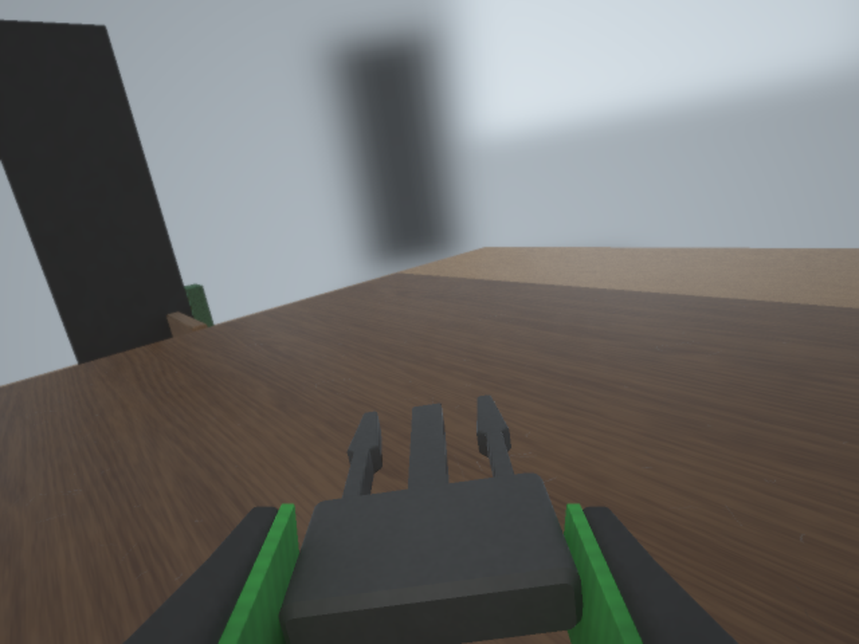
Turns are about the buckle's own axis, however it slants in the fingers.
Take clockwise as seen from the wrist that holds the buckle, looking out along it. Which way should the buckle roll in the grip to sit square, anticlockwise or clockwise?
Clockwise

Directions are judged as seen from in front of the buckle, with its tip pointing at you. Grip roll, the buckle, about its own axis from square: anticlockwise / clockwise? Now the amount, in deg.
Clockwise, 9°
